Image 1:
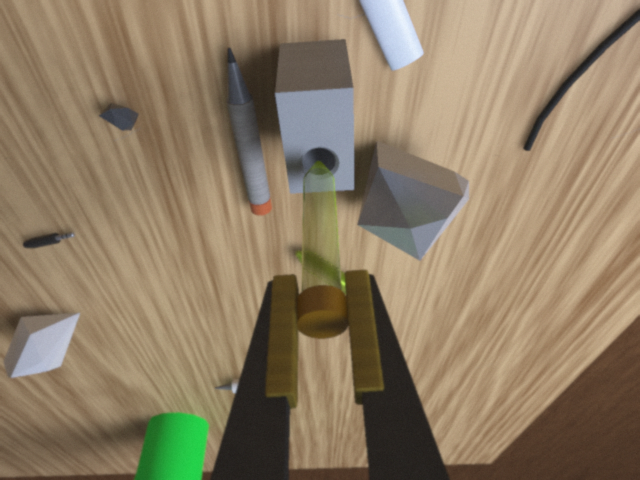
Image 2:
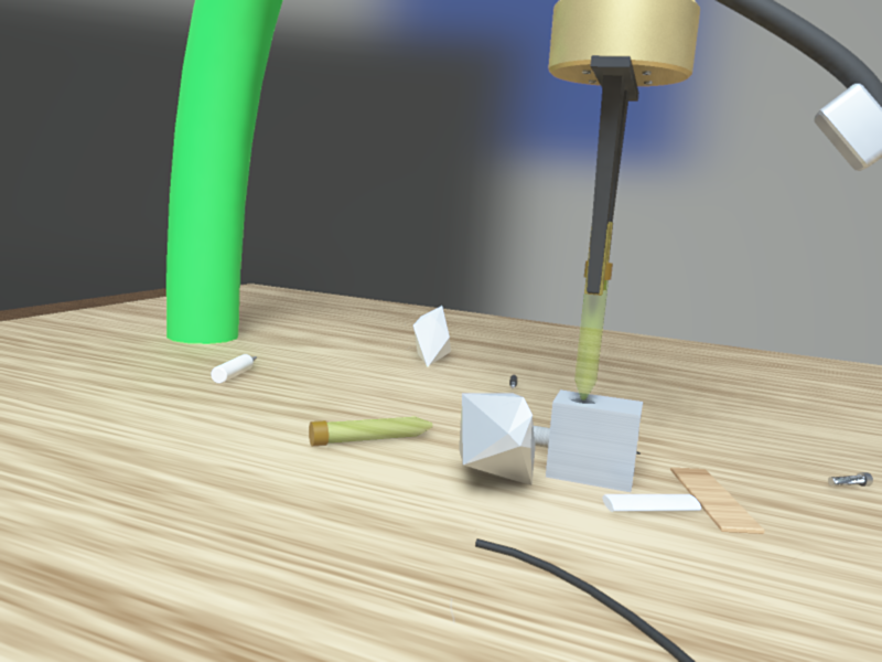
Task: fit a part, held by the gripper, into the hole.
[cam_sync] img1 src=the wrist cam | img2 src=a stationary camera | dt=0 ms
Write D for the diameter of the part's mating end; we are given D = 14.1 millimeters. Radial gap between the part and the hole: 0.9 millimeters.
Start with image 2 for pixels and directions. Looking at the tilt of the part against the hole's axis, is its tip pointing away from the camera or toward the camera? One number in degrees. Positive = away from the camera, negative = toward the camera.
0

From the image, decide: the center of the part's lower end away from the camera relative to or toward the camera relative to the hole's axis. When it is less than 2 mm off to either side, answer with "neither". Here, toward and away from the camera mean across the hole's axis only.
neither

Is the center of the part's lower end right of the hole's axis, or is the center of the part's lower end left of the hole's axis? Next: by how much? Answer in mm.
0.0 mm
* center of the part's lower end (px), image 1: [318, 164]
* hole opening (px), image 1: [319, 163]
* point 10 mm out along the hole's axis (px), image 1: [319, 176]
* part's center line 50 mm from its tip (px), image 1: [320, 240]
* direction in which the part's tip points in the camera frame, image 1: [-0.02, -0.72, 0.69]
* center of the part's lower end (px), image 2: [583, 399]
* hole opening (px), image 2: [583, 399]
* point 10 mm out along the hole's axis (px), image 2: [584, 384]
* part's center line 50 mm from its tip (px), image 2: [592, 323]
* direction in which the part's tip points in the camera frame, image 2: [-0.08, 0.98, 0.19]
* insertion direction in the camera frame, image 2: [-0.07, 0.98, 0.19]
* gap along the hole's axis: 0.2 mm
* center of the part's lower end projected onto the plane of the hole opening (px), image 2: [583, 399]
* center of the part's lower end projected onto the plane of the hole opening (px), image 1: [318, 163]
